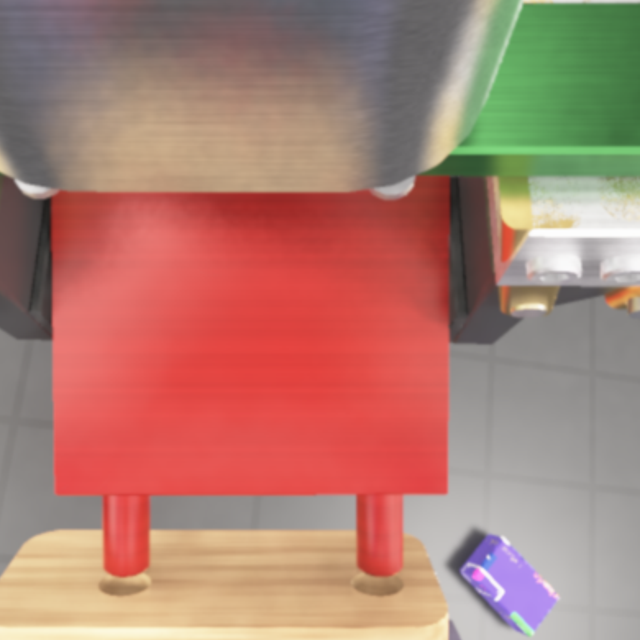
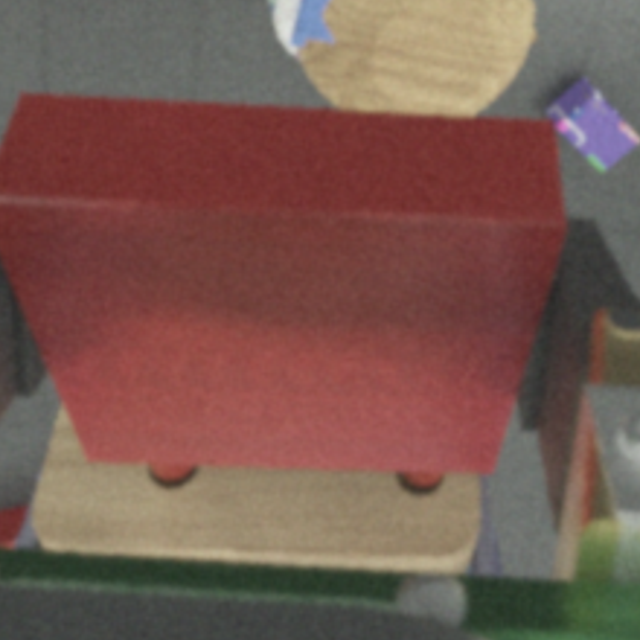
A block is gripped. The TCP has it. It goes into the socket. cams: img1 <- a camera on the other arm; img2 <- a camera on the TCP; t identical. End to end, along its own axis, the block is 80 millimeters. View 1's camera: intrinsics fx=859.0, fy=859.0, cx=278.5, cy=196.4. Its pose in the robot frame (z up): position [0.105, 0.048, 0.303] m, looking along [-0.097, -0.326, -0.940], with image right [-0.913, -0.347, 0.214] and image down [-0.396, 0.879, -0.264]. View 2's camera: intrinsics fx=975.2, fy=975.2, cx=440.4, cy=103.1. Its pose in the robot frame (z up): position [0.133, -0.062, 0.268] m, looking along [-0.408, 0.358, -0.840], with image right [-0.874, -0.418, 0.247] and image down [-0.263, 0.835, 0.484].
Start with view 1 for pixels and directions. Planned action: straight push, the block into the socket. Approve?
Yes. It's lined up and straight, so push it straight in.

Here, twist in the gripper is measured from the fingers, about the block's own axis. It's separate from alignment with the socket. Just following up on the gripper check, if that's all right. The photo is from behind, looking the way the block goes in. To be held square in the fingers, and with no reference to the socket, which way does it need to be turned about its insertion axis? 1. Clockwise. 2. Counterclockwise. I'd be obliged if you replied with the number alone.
1

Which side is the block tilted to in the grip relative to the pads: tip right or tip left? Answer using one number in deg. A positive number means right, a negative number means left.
0.2
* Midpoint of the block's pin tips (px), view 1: (253, 567)
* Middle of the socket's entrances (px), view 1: (251, 583)
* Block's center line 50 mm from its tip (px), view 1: (252, 265)
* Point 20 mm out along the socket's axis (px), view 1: (251, 463)
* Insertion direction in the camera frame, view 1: [0.00, 1.00, 0.02]
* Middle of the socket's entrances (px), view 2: (298, 467)
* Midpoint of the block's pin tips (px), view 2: (299, 460)
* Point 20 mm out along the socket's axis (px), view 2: (295, 412)
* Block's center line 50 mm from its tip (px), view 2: (292, 300)
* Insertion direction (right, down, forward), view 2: [-0.09, 0.69, 0.71]
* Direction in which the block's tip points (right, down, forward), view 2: [-0.08, 0.69, 0.72]
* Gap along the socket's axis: 2.6 mm
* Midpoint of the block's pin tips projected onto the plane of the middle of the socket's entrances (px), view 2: (300, 467)
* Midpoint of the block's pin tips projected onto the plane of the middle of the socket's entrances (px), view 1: (253, 583)
